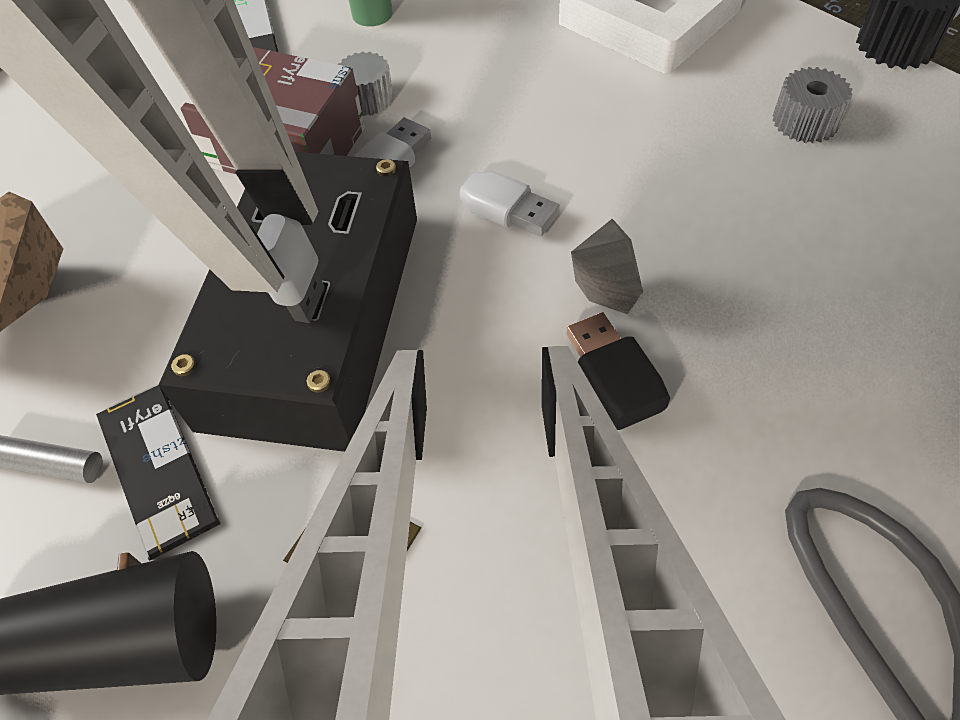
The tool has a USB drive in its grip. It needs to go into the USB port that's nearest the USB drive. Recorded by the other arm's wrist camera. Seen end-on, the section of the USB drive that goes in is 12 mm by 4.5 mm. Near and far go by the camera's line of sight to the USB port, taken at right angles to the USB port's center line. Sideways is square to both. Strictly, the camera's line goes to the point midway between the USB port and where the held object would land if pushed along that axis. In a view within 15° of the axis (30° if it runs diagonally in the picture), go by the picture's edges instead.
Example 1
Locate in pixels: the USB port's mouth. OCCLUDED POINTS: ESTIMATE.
[313, 299]

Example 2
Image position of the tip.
[310, 303]

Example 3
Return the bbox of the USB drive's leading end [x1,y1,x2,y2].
[294, 283, 325, 323]

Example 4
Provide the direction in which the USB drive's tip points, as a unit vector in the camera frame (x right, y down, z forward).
[0.11, 0.46, 0.88]

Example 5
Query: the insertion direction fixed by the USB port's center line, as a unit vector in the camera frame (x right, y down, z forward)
[0.04, 0.55, 0.84]

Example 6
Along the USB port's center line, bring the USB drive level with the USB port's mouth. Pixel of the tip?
[310, 305]

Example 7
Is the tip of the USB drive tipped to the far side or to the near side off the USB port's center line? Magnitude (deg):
4° to the far side

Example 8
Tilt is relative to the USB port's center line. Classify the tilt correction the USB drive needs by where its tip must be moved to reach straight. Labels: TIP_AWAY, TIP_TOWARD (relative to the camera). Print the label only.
TIP_TOWARD

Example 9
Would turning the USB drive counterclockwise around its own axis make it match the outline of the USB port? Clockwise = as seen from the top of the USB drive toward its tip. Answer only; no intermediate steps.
yes

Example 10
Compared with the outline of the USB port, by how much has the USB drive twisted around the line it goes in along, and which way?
Clockwise, 6°.

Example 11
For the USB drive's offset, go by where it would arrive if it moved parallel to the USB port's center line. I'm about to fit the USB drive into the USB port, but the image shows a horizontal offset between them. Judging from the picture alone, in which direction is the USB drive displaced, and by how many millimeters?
Left, 1.2 mm.

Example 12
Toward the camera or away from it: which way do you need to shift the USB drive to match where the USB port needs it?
Away

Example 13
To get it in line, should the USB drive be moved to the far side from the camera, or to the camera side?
To the far side from the camera, 1.5 mm.

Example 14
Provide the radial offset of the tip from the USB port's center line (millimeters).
1.9
